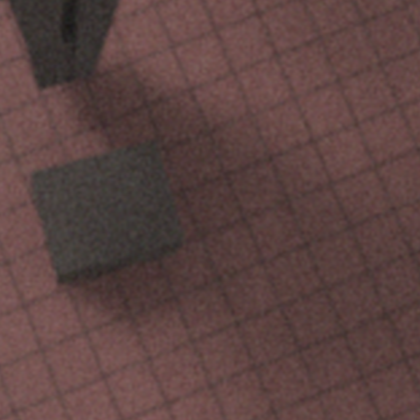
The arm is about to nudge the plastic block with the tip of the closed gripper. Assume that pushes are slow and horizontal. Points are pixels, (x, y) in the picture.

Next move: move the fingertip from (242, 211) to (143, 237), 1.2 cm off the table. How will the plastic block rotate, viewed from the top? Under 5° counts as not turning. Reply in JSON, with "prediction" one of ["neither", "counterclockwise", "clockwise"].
{"prediction": "clockwise"}
